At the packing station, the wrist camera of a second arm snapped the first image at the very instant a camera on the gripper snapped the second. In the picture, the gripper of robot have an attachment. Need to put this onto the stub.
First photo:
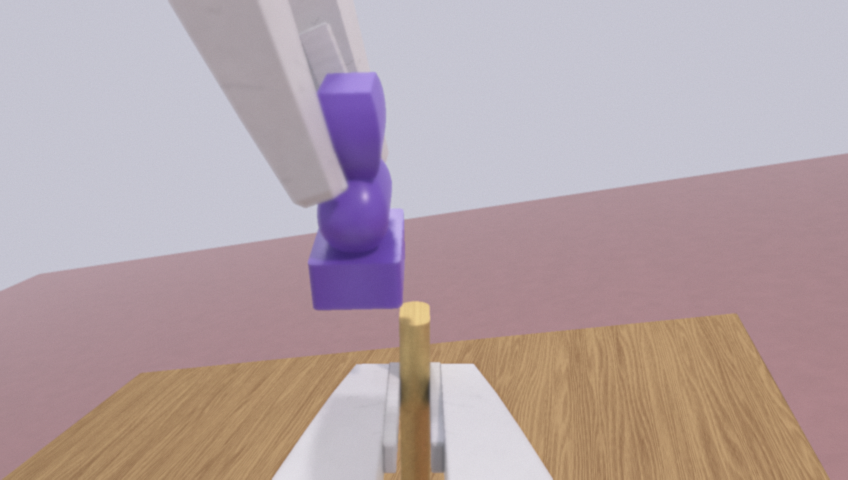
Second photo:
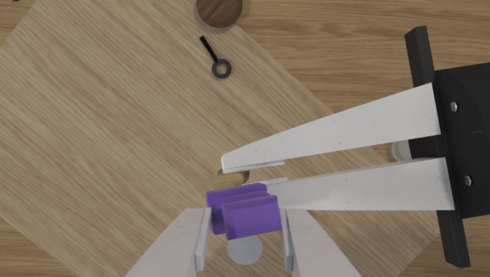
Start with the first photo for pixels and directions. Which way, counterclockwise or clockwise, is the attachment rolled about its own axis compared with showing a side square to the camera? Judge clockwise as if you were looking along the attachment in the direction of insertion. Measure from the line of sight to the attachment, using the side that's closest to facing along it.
clockwise
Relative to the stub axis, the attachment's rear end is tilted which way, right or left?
left
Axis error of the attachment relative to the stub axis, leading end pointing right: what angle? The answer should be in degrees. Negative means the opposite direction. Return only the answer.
2
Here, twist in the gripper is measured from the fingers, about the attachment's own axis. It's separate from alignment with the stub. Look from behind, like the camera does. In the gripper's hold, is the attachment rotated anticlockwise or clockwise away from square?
It's rotated anticlockwise by 9 degrees.
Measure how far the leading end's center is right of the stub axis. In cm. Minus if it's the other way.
-1.05
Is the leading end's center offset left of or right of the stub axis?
left
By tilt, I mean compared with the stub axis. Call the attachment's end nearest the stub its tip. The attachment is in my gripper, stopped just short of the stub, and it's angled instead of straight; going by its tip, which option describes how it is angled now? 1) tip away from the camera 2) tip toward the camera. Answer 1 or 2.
1
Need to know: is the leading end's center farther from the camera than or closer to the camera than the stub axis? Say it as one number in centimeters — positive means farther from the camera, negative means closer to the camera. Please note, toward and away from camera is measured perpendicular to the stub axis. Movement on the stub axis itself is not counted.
-0.17
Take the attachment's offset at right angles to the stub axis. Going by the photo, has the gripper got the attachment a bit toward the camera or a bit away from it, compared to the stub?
A bit toward the camera, 1.7 mm.
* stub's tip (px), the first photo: (414, 312)
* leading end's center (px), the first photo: (362, 278)
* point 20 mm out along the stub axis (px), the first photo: (414, 218)
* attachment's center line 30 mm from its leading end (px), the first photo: (351, 134)
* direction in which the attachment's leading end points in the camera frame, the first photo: [0.03, 0.90, 0.44]
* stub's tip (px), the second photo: (228, 181)
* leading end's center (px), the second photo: (236, 206)
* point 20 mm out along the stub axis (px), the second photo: (225, 184)
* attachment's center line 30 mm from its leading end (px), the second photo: (250, 216)
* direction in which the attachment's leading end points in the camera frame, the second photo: [-0.19, 0.05, 0.98]
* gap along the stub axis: 0.83 cm
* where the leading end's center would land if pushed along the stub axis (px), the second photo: (236, 203)
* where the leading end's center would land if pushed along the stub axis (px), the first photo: (363, 317)
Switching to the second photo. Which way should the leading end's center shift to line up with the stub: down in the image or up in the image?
up
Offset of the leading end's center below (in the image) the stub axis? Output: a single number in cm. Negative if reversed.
0.99
